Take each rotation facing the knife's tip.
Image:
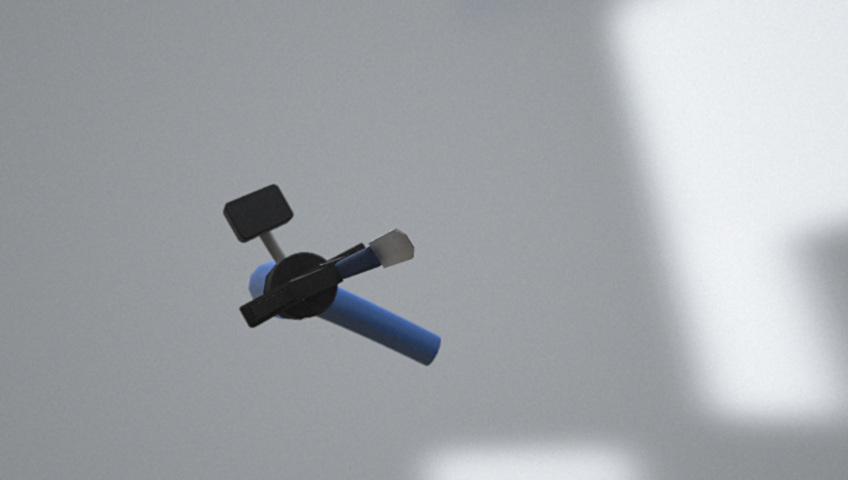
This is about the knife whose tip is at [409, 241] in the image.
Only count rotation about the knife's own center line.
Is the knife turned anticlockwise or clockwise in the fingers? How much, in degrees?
4° anticlockwise
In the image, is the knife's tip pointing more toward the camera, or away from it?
Toward
